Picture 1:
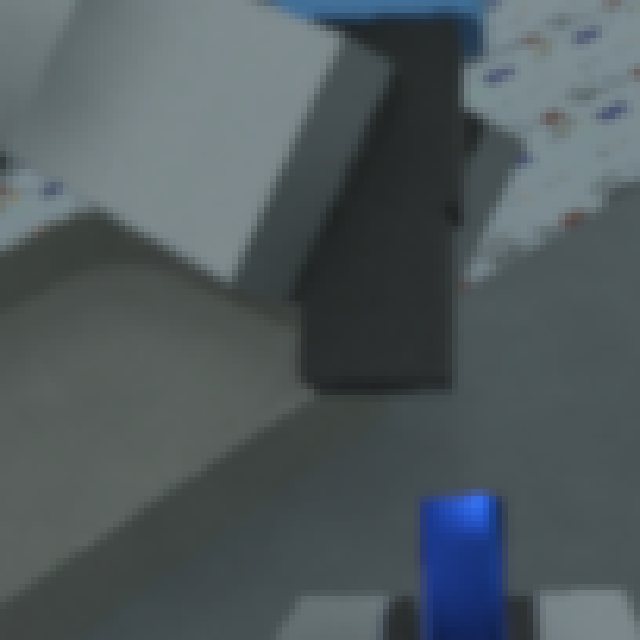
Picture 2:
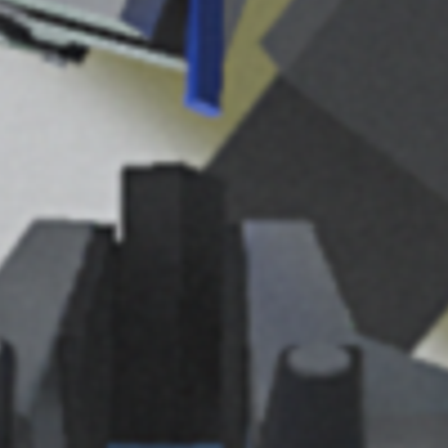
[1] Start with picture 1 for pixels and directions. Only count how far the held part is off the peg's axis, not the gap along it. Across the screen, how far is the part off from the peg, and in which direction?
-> 6.6 mm to the left
